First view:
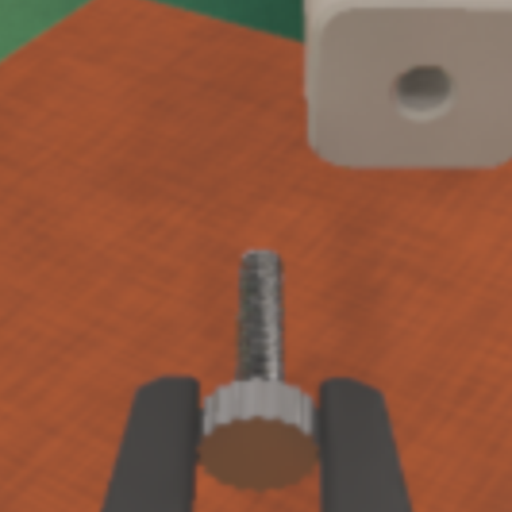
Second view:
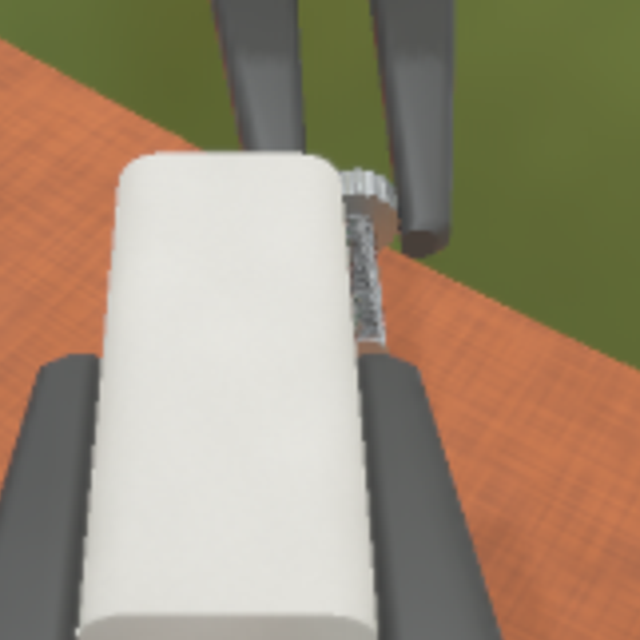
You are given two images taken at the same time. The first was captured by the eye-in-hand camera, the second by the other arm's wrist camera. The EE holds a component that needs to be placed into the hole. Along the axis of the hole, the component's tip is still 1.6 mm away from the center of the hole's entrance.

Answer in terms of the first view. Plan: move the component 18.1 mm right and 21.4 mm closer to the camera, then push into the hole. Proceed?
Yes. It's already straight, so go ahead.

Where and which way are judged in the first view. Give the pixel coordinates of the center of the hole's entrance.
(423, 93)

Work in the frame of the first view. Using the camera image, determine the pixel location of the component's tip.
(261, 264)

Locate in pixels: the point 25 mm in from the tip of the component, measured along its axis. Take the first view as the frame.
(258, 436)

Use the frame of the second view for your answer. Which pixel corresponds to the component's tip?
(367, 352)

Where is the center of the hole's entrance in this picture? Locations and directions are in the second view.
(231, 226)

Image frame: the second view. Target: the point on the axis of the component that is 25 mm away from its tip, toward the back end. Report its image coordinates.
(354, 214)

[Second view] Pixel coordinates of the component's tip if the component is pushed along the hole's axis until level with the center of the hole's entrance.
(367, 362)

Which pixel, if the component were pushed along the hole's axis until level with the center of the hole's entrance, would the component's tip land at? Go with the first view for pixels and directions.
(261, 254)
